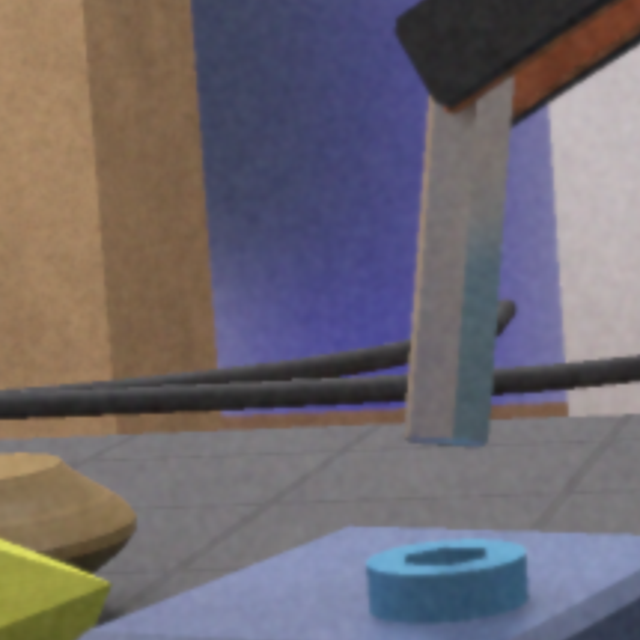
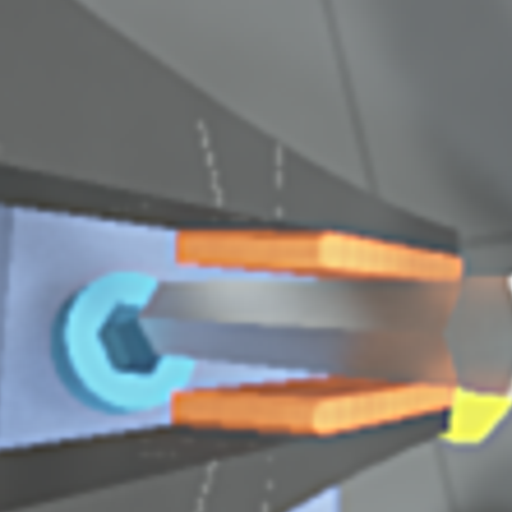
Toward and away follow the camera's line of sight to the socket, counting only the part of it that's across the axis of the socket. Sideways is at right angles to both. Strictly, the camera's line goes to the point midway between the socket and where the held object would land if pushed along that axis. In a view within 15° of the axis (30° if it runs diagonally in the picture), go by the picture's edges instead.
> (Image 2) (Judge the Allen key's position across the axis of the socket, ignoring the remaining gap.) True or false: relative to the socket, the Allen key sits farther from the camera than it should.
False
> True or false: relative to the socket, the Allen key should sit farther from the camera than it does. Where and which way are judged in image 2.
True
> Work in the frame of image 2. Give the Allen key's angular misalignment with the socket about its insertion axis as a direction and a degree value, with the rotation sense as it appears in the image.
anticlockwise 7.0 deg
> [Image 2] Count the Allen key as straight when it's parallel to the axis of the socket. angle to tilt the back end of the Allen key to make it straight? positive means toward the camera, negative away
-8.1°
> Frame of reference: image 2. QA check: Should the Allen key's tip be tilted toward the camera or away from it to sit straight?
The tip should be tilted 8.1° toward the camera.
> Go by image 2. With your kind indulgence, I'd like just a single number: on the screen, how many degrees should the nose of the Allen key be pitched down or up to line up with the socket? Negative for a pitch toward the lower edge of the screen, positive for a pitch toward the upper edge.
-11.0°
